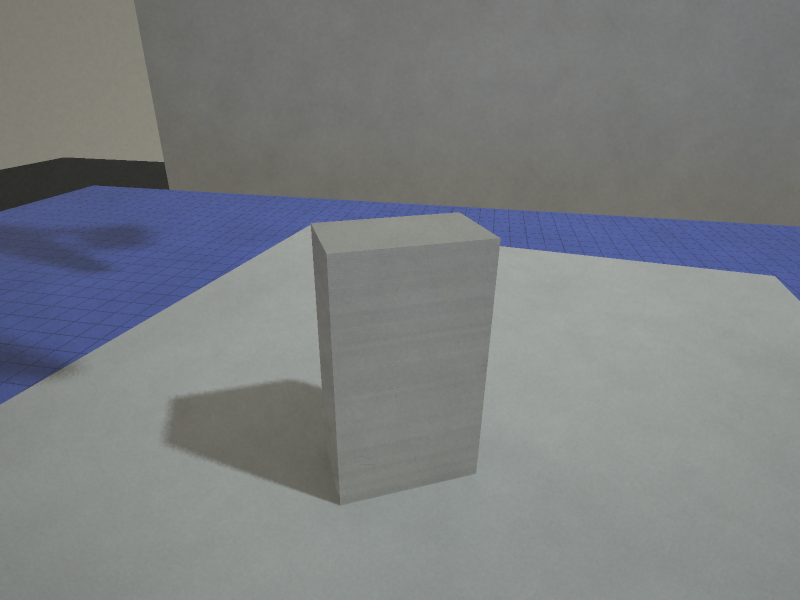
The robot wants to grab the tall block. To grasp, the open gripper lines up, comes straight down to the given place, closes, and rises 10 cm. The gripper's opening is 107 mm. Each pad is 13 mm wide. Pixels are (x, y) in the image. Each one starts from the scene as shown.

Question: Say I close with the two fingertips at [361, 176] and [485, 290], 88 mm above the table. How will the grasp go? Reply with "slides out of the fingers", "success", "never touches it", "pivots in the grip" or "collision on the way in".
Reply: never touches it

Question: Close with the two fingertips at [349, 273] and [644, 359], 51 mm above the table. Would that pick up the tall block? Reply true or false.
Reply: false

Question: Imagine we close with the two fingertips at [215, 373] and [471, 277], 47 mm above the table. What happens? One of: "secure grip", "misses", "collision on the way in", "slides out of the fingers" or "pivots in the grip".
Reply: slides out of the fingers

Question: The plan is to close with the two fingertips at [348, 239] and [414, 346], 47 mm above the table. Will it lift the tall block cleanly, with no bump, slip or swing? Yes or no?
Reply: No

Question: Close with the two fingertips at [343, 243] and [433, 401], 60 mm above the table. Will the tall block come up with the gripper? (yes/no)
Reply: yes

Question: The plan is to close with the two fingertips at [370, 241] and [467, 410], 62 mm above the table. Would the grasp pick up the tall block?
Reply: Yes.

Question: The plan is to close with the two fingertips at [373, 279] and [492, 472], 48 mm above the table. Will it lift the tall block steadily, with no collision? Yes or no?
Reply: Yes

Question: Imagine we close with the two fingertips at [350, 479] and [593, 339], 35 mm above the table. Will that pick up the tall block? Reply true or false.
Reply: false
